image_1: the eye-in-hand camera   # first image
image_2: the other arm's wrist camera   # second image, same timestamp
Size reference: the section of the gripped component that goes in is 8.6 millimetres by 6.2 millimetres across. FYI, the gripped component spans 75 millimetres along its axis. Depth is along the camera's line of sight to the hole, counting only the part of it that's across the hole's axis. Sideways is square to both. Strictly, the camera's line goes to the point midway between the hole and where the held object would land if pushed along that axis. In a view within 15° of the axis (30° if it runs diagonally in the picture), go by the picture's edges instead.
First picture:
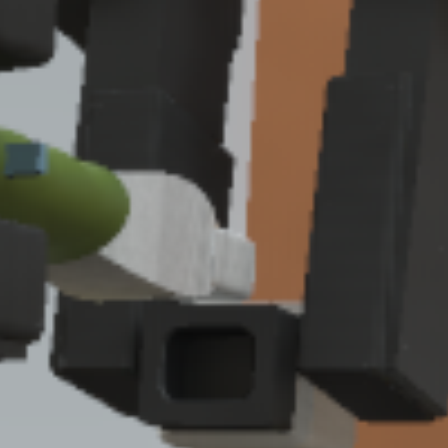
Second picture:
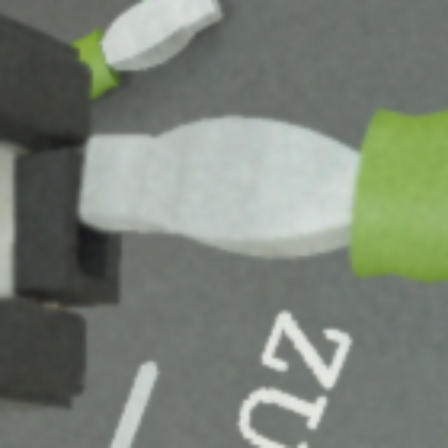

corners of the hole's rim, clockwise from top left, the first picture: (165, 329), (254, 328), (249, 400), (160, 400)
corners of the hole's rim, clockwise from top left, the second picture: (79, 176), (111, 190), (109, 280), (77, 269)
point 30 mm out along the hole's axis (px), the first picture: (83, 319)
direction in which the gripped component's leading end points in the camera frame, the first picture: [0.58, 0.02, 0.81]

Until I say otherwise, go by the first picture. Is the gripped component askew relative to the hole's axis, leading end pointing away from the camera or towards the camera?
towards

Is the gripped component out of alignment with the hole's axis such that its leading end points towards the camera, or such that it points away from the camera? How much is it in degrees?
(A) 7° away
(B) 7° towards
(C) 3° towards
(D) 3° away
B
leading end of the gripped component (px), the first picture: (218, 272)
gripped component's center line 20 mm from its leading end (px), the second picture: (276, 190)
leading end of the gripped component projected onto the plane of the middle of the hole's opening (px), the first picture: (237, 281)
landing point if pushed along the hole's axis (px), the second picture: (55, 187)
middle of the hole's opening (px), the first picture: (206, 364)
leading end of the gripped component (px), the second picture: (98, 182)
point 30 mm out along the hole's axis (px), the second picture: (357, 205)
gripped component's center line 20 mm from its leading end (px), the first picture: (114, 233)

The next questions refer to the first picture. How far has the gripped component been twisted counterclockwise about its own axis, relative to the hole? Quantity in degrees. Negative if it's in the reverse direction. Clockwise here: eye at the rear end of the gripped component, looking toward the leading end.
0
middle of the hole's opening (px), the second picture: (94, 229)
